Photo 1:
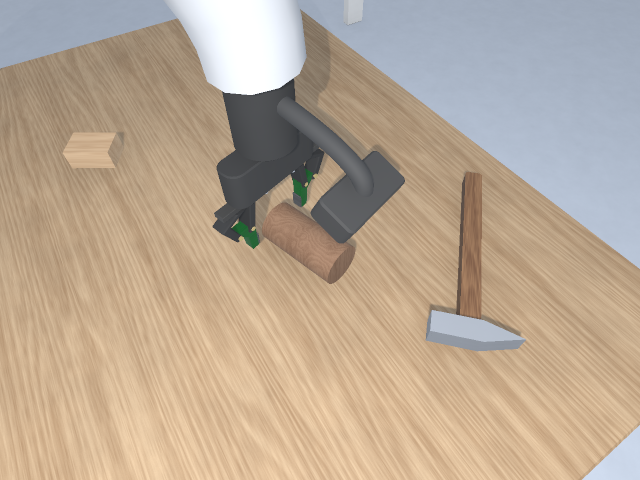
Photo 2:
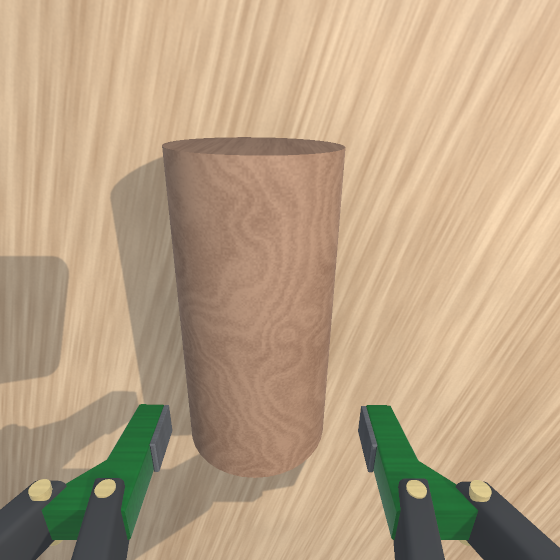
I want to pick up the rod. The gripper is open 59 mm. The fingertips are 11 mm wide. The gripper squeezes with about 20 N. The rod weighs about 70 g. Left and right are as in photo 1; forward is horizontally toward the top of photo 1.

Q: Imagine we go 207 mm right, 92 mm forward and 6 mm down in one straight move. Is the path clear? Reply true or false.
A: false
